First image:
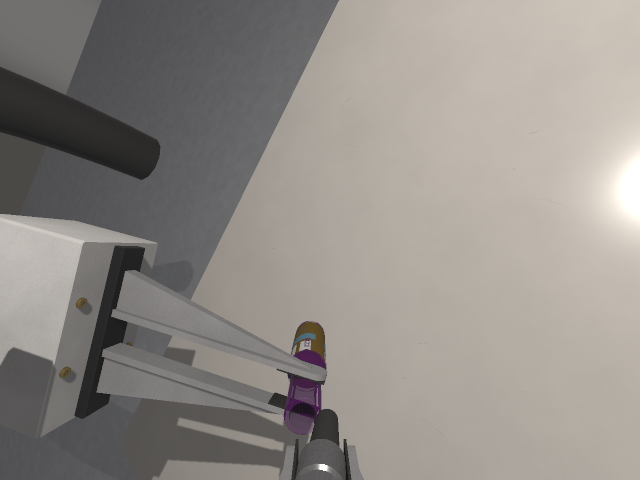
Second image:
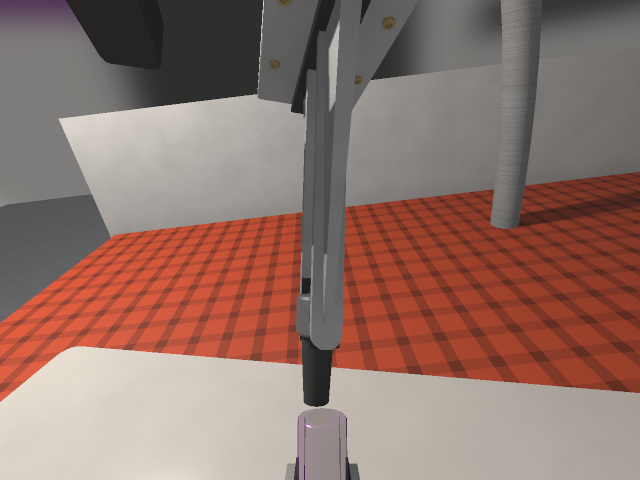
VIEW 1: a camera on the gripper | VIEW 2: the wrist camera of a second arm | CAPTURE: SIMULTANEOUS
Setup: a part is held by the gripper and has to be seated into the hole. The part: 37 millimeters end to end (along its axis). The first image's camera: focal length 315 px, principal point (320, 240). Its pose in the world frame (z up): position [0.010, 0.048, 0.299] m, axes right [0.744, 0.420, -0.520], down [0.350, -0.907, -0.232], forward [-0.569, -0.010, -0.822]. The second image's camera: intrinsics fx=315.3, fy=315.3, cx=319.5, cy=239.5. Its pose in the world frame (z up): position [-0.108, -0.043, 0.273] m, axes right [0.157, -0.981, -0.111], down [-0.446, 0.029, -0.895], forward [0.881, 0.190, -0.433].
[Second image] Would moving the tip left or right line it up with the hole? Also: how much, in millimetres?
Right, 2.1 mm

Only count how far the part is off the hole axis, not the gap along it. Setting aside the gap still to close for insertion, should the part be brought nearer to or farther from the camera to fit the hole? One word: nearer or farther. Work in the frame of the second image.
nearer

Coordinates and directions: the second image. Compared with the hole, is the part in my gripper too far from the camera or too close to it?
It's too far from the camera.

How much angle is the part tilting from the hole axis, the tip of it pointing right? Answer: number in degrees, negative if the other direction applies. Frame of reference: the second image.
-1

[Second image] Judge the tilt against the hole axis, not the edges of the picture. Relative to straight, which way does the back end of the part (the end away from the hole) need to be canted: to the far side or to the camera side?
Far side

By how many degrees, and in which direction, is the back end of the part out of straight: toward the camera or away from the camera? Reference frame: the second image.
5°, toward the camera
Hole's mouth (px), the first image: (302, 416)
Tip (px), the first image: (327, 419)
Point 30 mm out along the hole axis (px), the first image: (297, 470)
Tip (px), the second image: (316, 400)
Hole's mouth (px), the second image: (322, 416)
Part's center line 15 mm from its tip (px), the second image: (317, 357)
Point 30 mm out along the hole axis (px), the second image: (322, 321)
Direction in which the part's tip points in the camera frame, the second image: [-0.02, 1.00, -0.07]
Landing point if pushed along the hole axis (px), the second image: (316, 405)
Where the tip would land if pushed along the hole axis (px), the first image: (327, 417)

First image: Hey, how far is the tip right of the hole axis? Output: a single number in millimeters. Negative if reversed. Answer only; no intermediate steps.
+10.2

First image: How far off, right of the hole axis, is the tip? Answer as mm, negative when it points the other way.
+10.2
